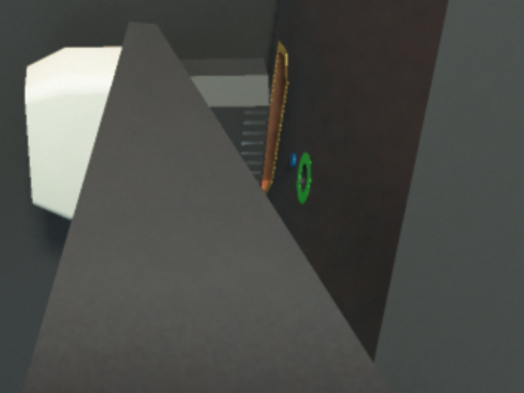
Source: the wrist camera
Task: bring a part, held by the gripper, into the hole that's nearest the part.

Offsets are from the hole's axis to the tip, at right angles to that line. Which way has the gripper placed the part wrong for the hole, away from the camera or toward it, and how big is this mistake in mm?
Toward the camera, 5.4 mm.
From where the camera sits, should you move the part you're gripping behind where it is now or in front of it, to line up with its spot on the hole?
Behind
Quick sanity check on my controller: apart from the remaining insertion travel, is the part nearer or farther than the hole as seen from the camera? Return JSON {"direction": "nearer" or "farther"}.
{"direction": "nearer"}
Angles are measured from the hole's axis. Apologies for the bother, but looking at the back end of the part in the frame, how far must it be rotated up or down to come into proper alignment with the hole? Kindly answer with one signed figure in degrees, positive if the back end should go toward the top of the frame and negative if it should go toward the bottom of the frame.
+6°
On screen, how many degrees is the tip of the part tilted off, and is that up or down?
6°, up
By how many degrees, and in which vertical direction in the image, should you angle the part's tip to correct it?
6° down
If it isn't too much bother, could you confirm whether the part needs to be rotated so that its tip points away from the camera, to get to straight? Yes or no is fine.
Yes
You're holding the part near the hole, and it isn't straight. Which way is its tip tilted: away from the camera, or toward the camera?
toward
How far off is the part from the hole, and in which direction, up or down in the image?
1.6 mm down
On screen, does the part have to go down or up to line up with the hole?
Up
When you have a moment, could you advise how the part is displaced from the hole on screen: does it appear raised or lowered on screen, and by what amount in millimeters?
Lowered, 1.6 mm
